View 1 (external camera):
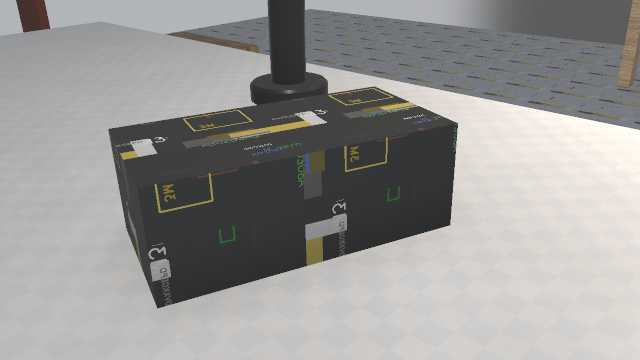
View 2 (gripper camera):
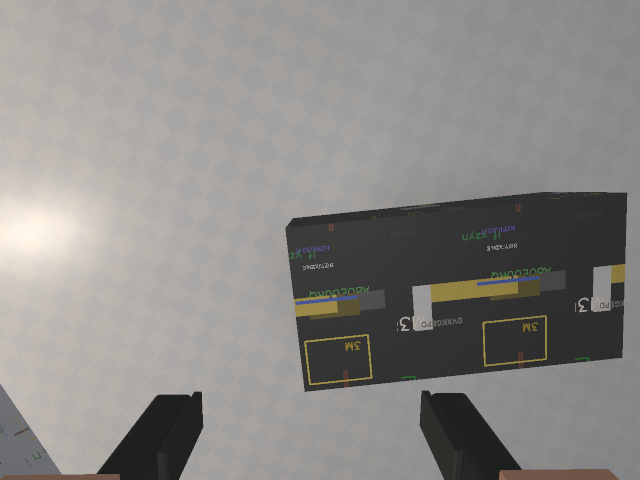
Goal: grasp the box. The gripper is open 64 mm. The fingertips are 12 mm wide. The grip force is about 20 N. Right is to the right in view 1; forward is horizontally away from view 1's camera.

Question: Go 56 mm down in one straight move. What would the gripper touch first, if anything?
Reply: Nothing
